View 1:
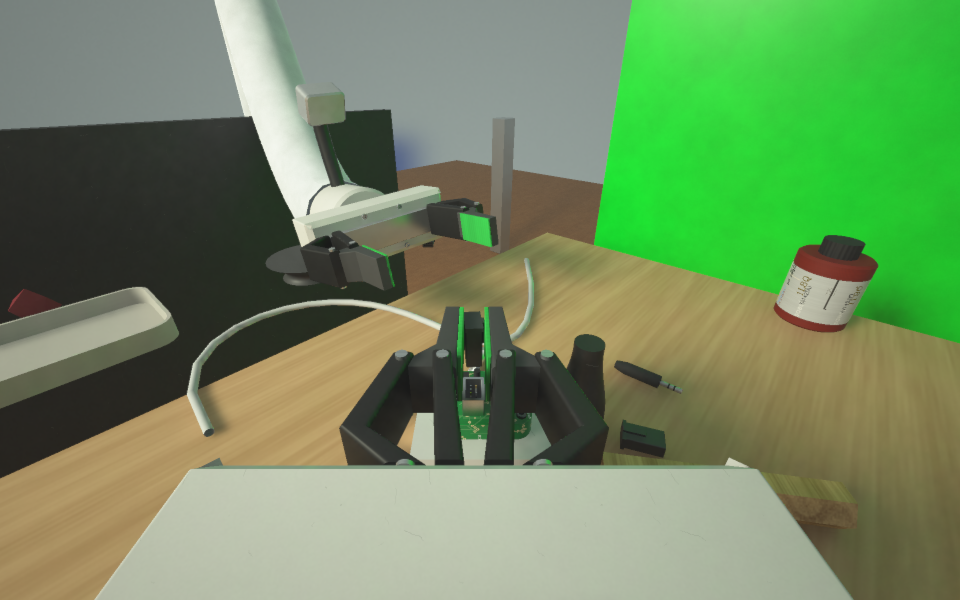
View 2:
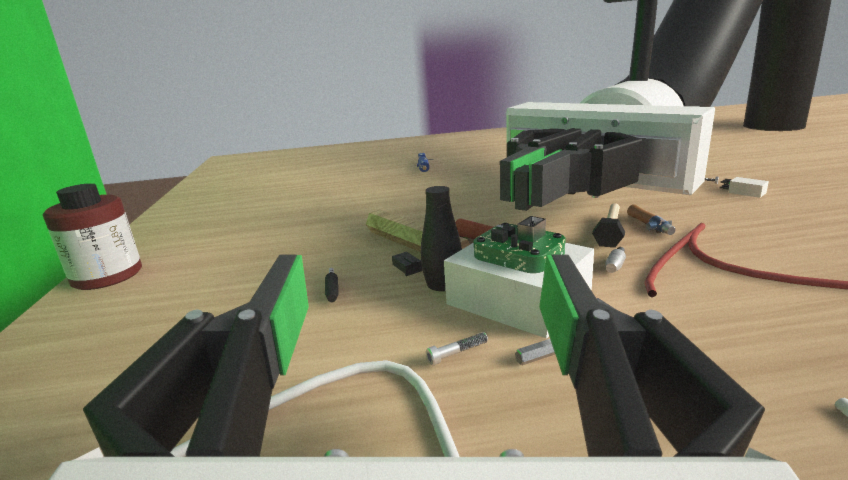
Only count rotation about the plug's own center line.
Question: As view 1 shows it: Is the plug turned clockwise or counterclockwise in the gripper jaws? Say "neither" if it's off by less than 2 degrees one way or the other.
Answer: Counterclockwise
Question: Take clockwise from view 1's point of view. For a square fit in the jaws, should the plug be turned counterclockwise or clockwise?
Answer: Clockwise
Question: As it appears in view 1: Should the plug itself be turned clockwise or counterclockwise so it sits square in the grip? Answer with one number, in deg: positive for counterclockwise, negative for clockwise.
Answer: -5
